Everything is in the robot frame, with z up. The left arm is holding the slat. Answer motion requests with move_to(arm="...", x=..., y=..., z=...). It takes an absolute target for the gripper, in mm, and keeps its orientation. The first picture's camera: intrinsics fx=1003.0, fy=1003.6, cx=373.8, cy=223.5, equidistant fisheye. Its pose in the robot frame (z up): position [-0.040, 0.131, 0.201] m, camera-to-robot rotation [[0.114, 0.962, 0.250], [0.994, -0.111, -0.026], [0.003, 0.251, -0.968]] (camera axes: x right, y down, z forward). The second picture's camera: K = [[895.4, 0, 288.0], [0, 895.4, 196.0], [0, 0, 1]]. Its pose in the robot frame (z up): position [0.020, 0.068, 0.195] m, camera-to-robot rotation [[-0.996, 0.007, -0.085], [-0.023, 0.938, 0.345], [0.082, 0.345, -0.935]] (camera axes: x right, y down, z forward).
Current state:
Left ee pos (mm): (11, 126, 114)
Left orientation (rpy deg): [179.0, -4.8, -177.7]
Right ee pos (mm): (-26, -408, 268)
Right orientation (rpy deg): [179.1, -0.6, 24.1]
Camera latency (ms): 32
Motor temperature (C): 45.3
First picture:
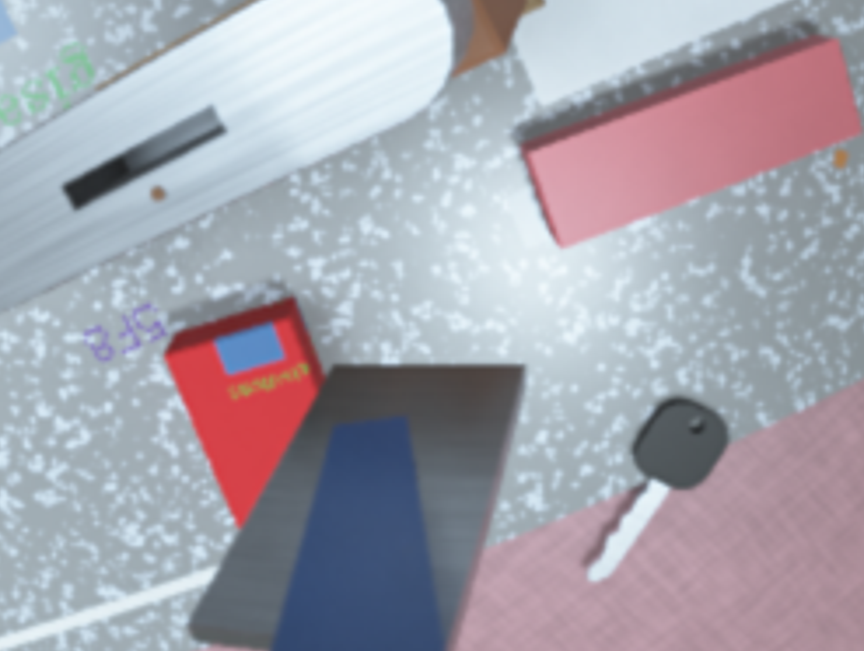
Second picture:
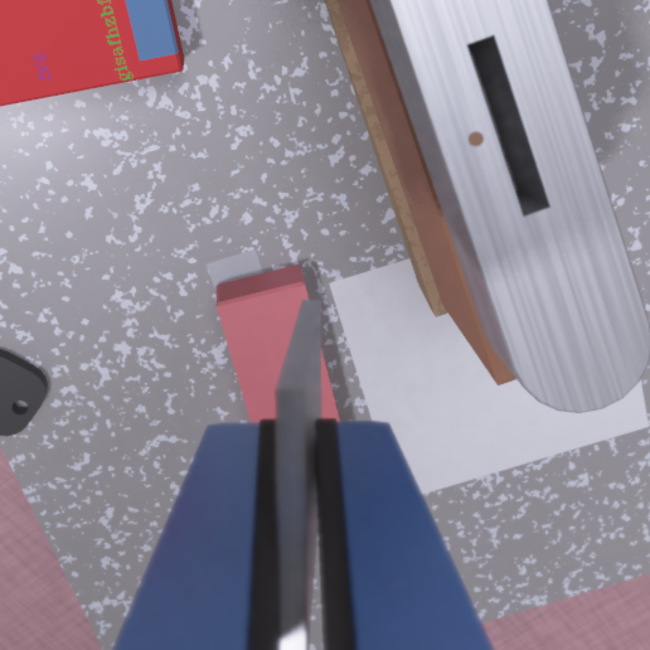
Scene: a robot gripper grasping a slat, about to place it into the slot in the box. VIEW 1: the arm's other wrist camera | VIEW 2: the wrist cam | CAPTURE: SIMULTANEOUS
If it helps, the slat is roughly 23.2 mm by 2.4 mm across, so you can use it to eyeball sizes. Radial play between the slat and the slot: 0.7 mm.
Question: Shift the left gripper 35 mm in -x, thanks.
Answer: move_to(arm="left", x=-24, y=126, z=114)
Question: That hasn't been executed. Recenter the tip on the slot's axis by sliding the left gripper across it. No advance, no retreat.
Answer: move_to(arm="left", x=-15, y=92, z=109)
